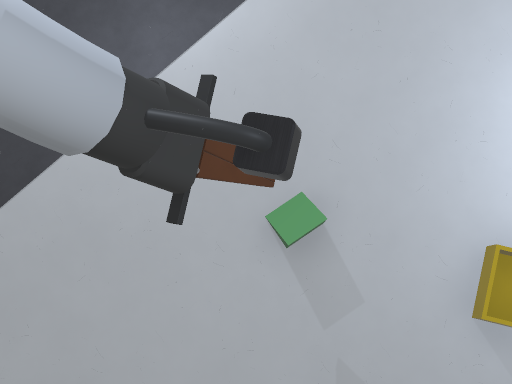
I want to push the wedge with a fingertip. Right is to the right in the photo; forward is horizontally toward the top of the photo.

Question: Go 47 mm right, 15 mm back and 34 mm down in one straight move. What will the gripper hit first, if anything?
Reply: Nothing
